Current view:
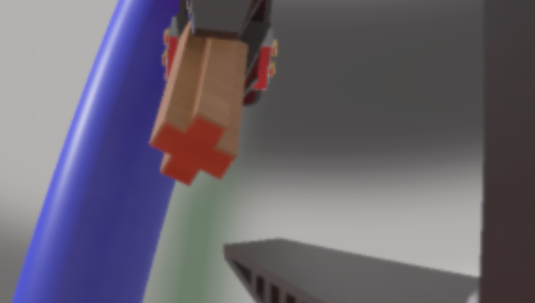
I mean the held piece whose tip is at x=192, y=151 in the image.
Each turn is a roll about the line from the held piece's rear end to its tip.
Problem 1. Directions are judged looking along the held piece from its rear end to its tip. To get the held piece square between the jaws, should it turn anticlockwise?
No
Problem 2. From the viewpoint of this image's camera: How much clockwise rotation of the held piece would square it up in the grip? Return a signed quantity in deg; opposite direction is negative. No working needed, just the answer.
-24
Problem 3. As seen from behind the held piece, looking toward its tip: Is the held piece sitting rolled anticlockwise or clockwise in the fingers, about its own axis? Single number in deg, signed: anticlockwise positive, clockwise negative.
24
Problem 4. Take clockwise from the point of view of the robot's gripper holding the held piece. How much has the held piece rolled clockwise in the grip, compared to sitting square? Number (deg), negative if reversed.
-24
